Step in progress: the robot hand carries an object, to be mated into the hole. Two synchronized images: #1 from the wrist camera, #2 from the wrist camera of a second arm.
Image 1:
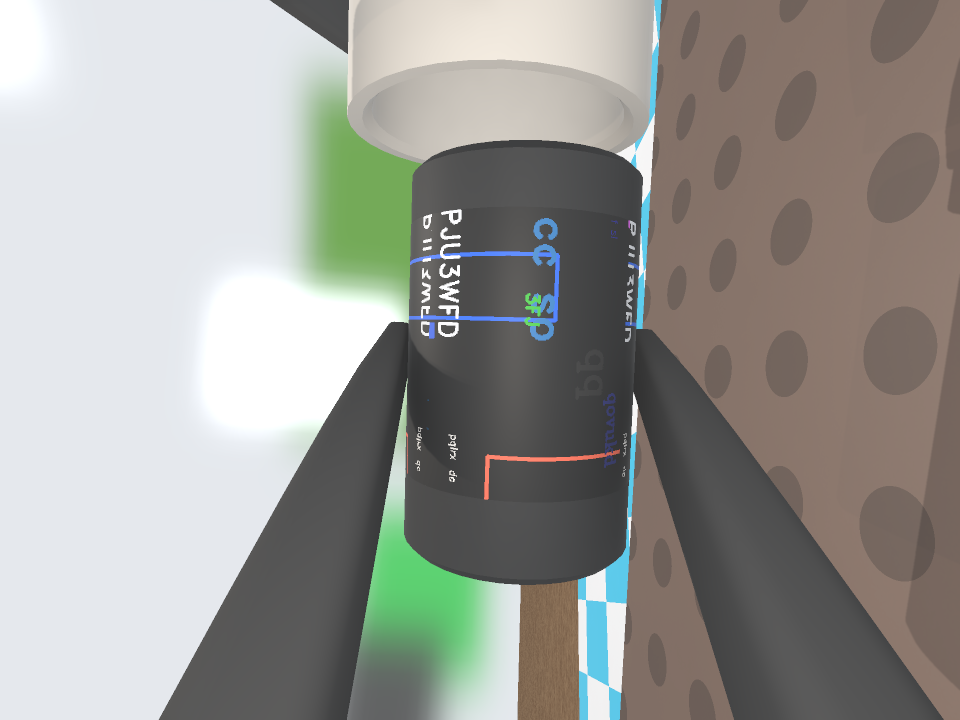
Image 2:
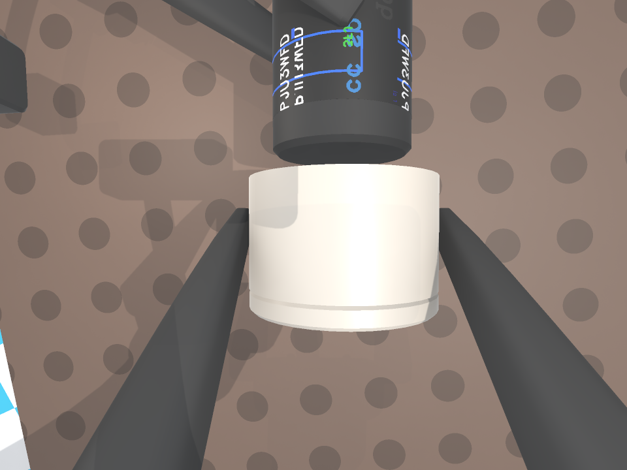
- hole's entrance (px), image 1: (496, 131)
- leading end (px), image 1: (526, 175)
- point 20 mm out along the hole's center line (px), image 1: (494, 219)
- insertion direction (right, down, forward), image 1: [0.03, -1.00, -0.06]
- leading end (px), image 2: (341, 156)
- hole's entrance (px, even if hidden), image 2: (342, 179)
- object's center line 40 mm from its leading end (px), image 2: (341, 50)
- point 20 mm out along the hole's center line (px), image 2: (342, 124)
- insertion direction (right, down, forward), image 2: [0.00, 1.00, 0.02]
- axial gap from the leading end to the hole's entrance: 0.0098 m
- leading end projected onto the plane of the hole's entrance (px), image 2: (341, 182)
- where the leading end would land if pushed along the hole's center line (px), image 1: (527, 132)

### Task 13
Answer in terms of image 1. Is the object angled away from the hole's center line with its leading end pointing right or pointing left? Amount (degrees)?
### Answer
0°

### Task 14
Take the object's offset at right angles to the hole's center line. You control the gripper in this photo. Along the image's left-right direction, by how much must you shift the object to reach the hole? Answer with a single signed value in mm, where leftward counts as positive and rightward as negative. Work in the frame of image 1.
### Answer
+7.0 mm

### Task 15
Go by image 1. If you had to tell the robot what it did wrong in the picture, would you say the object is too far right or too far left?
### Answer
I'd say it's too far right.

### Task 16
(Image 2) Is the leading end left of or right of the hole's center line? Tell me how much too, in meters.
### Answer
left, 0.0004 m

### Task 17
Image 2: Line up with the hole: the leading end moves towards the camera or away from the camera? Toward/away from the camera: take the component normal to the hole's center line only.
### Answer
towards

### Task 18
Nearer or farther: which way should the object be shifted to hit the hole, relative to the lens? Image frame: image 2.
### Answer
Nearer
